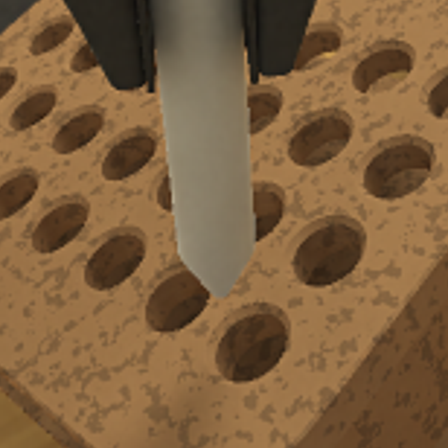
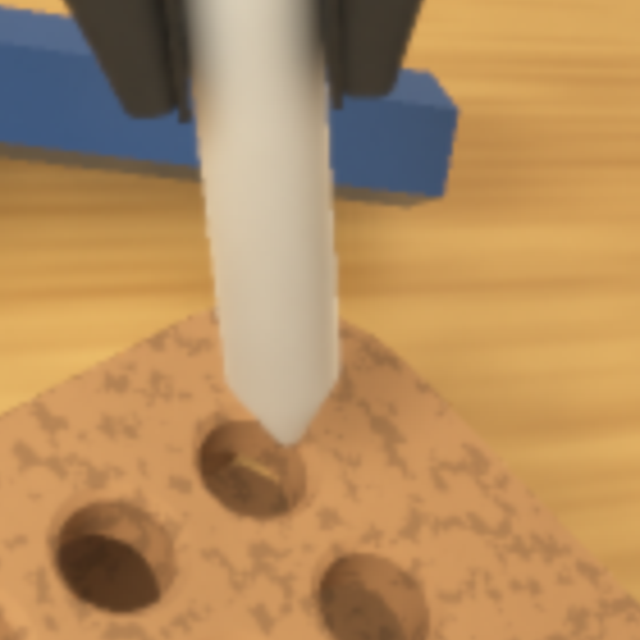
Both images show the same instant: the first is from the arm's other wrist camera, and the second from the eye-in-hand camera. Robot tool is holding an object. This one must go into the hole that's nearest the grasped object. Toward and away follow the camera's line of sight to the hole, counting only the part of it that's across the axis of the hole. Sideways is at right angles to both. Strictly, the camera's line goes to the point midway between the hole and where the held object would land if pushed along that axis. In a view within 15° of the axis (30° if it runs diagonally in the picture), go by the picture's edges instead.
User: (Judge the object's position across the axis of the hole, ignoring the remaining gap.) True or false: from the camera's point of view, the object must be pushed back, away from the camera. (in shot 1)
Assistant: False

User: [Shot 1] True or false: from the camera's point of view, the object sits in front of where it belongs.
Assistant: False

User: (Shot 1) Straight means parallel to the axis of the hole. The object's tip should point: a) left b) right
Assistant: b

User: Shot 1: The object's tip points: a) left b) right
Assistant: a

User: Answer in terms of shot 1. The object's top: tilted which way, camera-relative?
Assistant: Toward the camera.

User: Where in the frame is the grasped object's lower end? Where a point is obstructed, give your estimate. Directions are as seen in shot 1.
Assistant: [220, 290]

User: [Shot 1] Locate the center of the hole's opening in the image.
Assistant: [247, 342]

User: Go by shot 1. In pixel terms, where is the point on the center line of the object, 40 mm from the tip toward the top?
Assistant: [198, 24]

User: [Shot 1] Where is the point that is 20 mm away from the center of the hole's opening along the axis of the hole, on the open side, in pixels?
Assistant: [174, 237]

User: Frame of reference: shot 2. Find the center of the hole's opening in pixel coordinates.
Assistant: [257, 460]

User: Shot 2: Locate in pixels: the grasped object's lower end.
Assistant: [288, 433]

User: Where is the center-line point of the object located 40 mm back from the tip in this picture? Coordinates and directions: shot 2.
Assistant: [255, 38]

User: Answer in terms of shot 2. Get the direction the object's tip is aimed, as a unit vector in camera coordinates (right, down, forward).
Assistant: [0.03, 0.82, 0.57]

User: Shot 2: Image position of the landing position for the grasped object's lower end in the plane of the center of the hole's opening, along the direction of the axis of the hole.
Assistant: [259, 486]

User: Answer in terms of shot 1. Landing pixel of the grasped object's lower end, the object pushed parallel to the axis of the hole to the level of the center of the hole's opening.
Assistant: [245, 326]
